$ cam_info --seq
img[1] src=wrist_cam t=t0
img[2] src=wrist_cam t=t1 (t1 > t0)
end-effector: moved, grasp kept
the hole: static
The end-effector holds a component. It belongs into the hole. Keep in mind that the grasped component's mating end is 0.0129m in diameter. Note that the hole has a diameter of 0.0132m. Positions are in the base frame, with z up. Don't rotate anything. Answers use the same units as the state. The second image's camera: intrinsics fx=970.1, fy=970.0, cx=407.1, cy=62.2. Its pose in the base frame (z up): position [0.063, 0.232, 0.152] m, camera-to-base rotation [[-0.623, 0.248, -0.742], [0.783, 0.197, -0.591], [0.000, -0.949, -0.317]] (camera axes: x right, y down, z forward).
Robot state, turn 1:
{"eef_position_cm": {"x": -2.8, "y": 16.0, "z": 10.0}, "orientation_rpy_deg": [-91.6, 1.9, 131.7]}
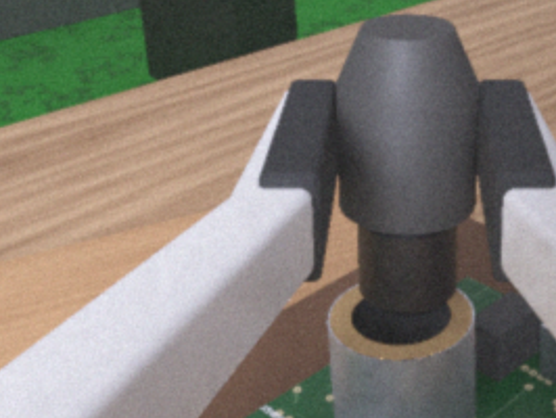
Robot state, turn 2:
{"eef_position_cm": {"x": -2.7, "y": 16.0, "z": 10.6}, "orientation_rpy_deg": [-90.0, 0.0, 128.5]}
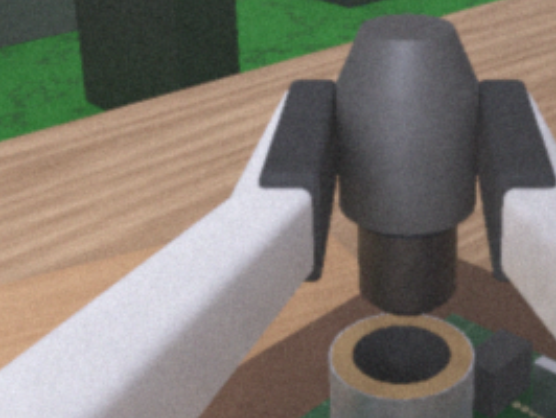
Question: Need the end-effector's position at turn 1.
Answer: {"x": -2.8, "y": 16.0, "z": 10.0}

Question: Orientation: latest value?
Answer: [-90.0, 0.0, 128.5]

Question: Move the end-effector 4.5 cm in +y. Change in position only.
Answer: {"x": 0.0, "y": 4.5, "z": 0.0}

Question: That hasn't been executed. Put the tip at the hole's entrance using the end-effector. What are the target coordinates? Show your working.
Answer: Now at {"x": -2.7, "y": 16.0, "z": 10.6}
Move by {"x": 0.2, "y": 0.0, "z": -0.7}
x: -2.7 + 0.2 = -2.5
y: 16.0 + 0.0 = 16.0
z: 10.6 - 0.7 = 9.9
Answer: {"x": -2.5, "y": 16.0, "z": 9.9}
